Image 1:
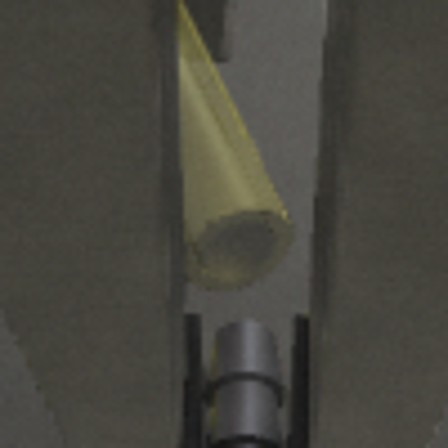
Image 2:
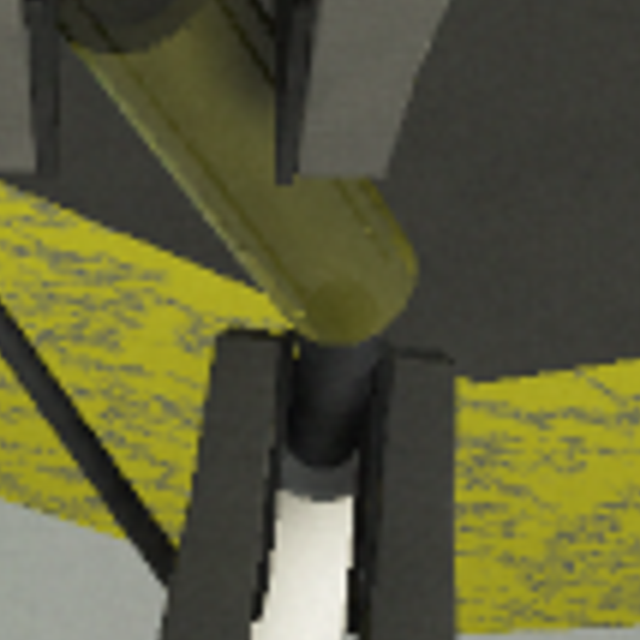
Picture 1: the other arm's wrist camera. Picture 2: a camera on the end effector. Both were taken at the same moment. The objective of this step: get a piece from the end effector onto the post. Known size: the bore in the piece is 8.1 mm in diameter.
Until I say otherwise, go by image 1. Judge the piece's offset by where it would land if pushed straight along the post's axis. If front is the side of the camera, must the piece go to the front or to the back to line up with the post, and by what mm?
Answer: To the back, 1.4 mm.
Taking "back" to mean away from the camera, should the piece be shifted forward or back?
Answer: back
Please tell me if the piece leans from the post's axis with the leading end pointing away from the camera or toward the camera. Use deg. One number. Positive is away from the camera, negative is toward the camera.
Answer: 2.3
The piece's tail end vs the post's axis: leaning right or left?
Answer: left
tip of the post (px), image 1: (244, 340)
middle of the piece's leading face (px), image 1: (238, 251)
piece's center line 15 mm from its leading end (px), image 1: (191, 149)
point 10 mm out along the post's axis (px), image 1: (244, 265)
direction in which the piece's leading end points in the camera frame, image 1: [0.34, 0.77, -0.53]
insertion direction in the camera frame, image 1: [0.01, 0.80, -0.60]
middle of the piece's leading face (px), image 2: (344, 276)
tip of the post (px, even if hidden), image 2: (343, 311)
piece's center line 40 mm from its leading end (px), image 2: (188, 52)
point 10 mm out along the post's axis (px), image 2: (352, 264)
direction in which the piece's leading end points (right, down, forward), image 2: [0.32, 0.50, 0.80]
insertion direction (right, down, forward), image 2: [-0.01, 0.52, 0.85]
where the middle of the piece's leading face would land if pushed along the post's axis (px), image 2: (335, 325)
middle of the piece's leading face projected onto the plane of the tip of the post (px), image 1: (238, 330)
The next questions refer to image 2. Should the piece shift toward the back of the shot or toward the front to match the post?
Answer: Toward the back
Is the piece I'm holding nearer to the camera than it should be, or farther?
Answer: It's nearer than it should be.
